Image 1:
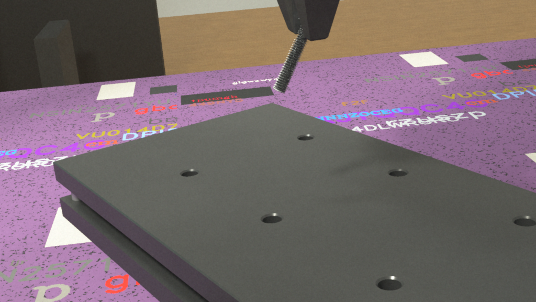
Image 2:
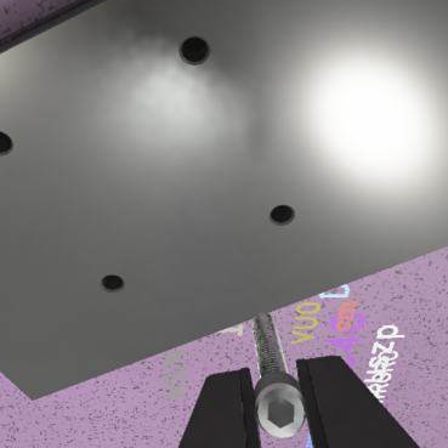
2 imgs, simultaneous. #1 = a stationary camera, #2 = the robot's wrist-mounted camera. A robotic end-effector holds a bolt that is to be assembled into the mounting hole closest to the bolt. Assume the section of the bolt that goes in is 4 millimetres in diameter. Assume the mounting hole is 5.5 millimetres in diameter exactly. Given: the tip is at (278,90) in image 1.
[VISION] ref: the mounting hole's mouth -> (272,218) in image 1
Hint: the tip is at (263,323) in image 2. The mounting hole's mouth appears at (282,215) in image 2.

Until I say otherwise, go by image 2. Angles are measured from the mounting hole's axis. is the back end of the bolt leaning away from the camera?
no
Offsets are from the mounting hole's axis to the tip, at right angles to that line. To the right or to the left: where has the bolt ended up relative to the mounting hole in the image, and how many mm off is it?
To the left, 8.4 mm
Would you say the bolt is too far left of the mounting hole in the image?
Yes
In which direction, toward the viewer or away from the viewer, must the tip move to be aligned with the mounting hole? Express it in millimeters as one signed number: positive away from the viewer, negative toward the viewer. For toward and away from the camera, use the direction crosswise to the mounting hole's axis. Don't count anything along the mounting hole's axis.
+8.1
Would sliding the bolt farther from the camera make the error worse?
No
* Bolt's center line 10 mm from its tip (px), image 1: (293,58)
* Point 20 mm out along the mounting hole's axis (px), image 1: (266,151)
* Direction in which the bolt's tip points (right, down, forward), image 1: [-0.41, 0.90, 0.17]
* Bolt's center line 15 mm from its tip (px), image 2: (273,373)
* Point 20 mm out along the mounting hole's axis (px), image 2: (300,281)
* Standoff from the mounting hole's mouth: 33.8 mm
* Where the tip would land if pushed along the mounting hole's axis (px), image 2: (242,196)
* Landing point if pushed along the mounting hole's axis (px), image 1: (286,201)
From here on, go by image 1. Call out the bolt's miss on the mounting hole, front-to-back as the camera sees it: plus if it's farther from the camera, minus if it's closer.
+10.7 mm
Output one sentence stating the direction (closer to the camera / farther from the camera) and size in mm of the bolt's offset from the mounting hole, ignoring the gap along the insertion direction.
The bolt is 10.7 mm farther from the camera.
